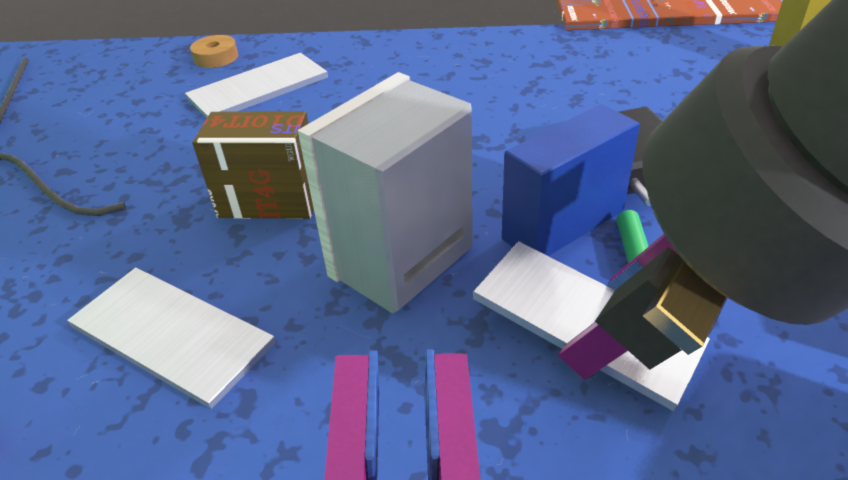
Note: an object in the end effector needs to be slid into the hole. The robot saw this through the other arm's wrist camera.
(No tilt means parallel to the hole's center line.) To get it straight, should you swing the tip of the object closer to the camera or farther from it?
farther
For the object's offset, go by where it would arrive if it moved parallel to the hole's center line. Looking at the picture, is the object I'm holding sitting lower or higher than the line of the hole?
higher
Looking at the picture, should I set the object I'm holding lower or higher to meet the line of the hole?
lower
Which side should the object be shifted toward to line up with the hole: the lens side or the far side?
the lens side
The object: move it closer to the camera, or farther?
Closer
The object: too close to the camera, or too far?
Too far
